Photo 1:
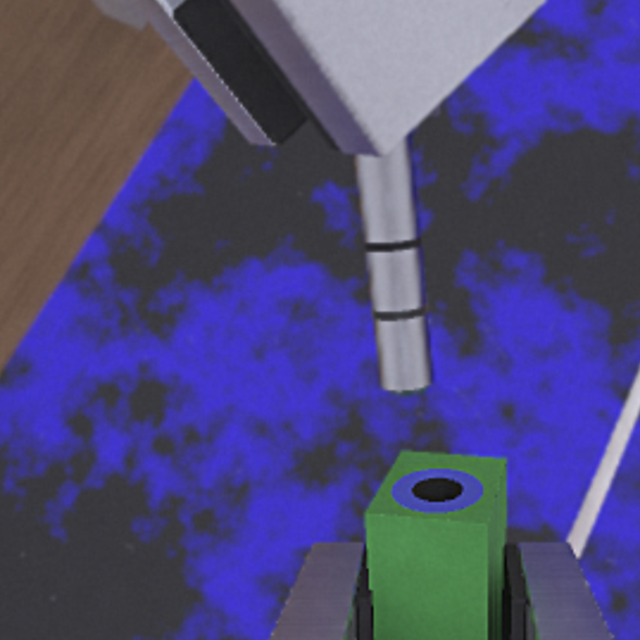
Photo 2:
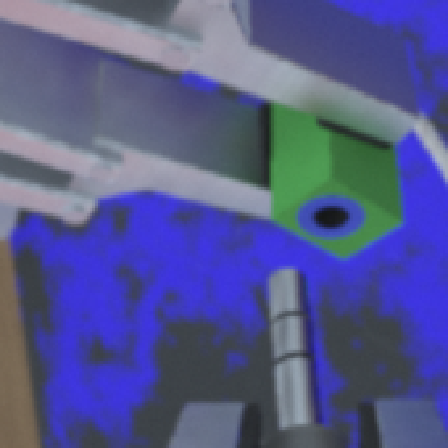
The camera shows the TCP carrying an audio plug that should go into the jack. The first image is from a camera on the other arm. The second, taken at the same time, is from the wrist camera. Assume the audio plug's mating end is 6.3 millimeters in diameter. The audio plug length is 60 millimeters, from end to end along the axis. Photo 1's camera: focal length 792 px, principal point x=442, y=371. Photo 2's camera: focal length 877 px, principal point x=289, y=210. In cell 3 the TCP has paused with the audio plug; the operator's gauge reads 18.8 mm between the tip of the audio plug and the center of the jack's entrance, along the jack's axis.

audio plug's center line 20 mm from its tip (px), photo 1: x=390, y=215
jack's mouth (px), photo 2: x=331, y=217
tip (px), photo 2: x=287, y=276
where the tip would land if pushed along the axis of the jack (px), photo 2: x=288, y=189
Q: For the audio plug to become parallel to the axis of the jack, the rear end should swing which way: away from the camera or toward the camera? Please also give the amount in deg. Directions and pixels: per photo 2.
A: away, 2°
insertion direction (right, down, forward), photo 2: [0.00, -0.78, 0.63]
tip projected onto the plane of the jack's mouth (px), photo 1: x=413, y=531
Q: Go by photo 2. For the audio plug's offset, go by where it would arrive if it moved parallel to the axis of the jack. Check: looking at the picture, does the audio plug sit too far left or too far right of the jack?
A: Too far left
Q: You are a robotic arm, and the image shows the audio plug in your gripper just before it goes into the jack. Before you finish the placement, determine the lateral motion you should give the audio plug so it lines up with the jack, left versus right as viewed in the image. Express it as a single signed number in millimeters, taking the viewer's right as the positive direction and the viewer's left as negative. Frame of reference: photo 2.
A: +8 mm
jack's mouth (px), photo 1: x=437, y=489
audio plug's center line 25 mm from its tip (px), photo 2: x=300, y=413
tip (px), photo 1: x=408, y=389
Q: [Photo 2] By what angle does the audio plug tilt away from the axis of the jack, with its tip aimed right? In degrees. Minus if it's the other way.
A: -5
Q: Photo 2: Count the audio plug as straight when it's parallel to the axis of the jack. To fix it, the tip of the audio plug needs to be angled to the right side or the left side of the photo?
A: It needs to be angled to the right side.
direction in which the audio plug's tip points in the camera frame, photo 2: [-0.08, -0.75, 0.65]
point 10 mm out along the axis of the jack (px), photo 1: x=436, y=422
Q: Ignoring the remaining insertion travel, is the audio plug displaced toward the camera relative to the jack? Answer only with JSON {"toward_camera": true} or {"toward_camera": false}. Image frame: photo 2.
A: {"toward_camera": true}
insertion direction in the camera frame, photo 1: [0.02, 0.94, 0.34]
